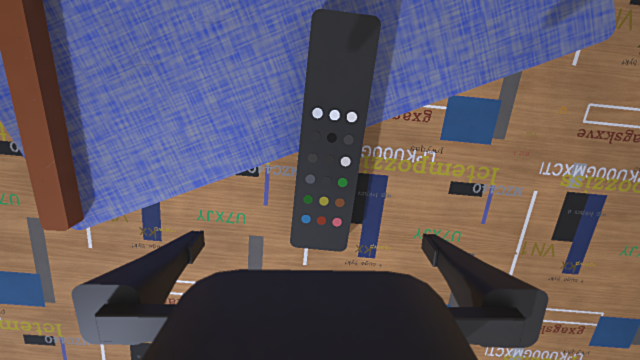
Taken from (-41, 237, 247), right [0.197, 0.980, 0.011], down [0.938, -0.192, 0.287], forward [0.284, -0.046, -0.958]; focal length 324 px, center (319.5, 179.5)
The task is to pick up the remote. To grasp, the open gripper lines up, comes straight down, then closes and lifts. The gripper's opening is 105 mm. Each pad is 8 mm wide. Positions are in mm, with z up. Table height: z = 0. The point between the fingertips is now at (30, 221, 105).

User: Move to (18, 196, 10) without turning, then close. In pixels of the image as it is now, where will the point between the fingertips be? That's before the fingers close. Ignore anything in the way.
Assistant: (278, 173)

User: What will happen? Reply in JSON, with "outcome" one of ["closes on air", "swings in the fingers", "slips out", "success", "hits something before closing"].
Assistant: {"outcome": "hits something before closing"}

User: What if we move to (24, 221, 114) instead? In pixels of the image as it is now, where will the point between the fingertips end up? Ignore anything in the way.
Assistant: (310, 236)

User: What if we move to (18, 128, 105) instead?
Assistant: (120, 253)
